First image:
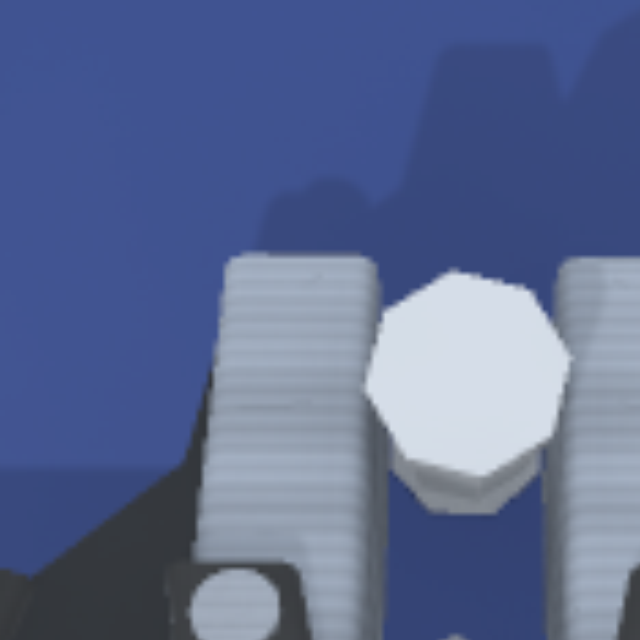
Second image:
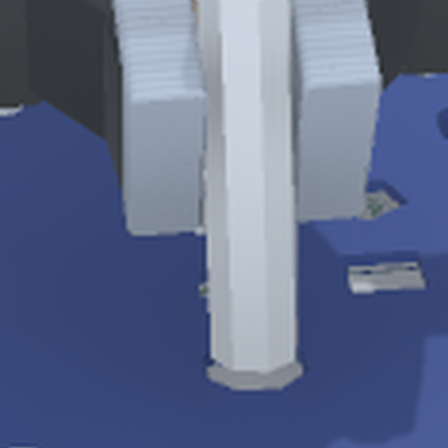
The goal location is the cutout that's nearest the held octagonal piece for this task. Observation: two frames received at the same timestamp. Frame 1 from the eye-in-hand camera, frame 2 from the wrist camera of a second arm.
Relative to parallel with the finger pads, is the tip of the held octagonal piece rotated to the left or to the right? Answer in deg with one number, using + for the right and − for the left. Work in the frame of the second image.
0
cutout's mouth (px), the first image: (465, 438)
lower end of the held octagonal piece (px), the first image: (465, 430)
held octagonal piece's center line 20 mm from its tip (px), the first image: (466, 411)
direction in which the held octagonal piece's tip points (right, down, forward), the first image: [-0.04, 0.16, 0.99]
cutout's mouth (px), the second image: (255, 363)
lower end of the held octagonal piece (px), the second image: (255, 350)
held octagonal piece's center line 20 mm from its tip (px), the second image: (250, 203)
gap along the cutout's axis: 2 mm
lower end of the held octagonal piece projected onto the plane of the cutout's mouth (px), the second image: (255, 365)
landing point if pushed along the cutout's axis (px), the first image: (465, 432)
